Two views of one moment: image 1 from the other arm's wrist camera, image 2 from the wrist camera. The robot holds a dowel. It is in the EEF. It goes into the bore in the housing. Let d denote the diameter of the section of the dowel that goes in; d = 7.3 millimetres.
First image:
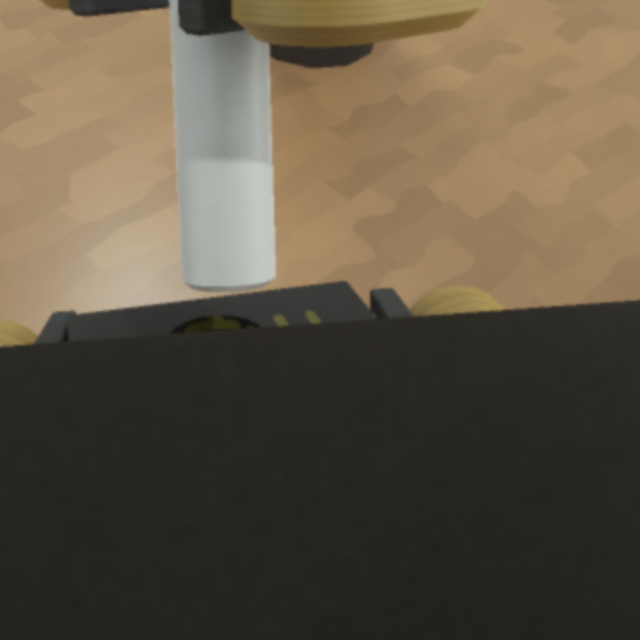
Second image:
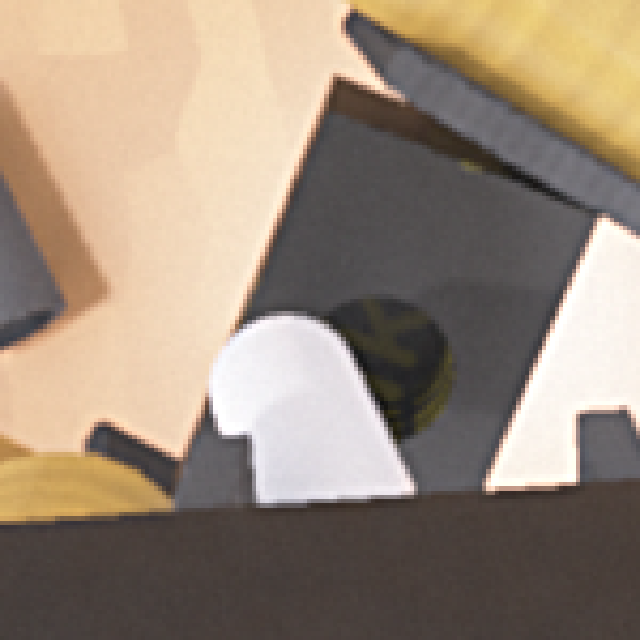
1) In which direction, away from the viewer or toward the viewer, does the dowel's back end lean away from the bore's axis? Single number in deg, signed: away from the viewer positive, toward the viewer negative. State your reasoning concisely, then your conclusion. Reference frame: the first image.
If it were straight, the dowel would be seen about 65° from end-on
It's seen about 79° from end-on
Its back end leans 79 - 65 = 14° away from the viewer, so its tip points toward the viewer
=> 14
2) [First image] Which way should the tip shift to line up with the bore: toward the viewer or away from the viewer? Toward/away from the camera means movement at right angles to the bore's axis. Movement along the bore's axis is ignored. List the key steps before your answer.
The first image: tip at [228, 284], bore at [217, 338]
The second image: tip at [281, 378], bore at [376, 371]
Let g be the gap along the axis, d the offset away from the first image's camera, and s the offset to the right in the first image
s ≈ 1.1 mm
In the first image it looks 4.1 mm out along the axis: 0.88 g + 0.48 d = 4.1
In the second image it looks -4.9 mm across the axis (right is positive): 0.86 d - 0.52 s = -4.9
Solving: g = 7.4 mm, d = -5.0 mm
=> Away
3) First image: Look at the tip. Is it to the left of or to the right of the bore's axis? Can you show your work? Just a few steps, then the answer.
Tip at [228, 284], bore at [217, 338]
Gap along the axis ≈ 7.4 mm
Pushed straight in, it lands at [231, 368]
Its miss has a component of 13.5 px to the right
Scale that way ≈ 12.0 px/mm
Offset = 13.5 / 12.0 = 1.1 mm
=> Right
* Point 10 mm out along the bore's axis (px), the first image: [212, 230]
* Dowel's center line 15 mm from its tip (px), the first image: [221, 88]
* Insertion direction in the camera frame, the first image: [0.02, 0.94, 0.34]
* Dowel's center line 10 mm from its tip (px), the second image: [313, 462]
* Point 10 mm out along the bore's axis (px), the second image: [376, 425]
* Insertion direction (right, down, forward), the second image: [-0.02, -0.21, 0.98]
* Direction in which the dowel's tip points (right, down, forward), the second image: [-0.22, -0.33, 0.92]
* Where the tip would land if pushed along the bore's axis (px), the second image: [288, 341]
